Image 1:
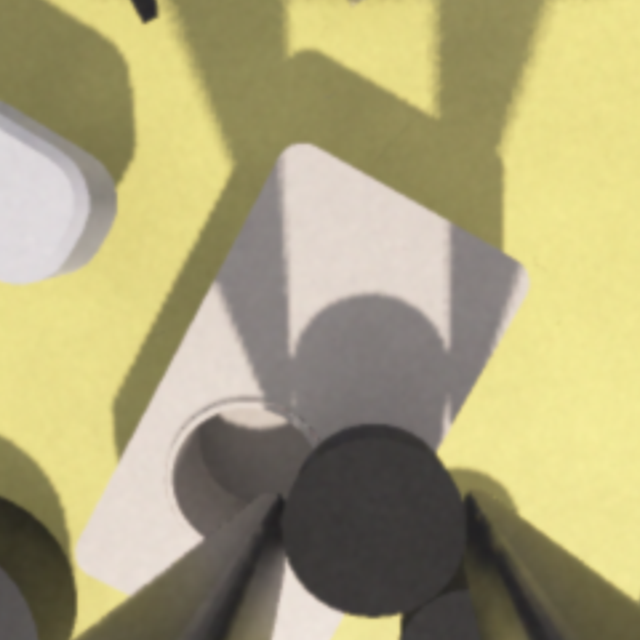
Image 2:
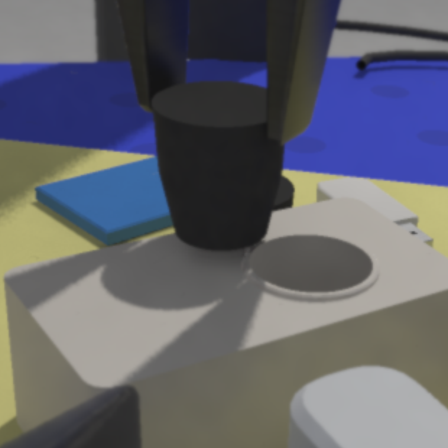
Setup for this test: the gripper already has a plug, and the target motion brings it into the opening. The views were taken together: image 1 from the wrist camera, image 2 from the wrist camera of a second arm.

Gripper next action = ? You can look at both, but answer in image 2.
Shift the plug 18.9 mm to the right and 10.2 mm nearer to the camera. Then push it straight in.
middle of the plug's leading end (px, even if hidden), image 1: [371, 478]
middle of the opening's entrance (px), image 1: [246, 480]
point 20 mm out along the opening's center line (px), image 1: [231, 516]
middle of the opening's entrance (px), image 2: [311, 262]
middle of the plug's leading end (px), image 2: [221, 229]
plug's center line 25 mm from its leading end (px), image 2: [220, 118]
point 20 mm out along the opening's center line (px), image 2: [316, 173]
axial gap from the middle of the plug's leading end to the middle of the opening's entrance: 1.6 mm
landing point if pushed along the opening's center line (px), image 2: [221, 236]
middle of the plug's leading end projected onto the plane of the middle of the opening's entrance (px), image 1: [371, 476]
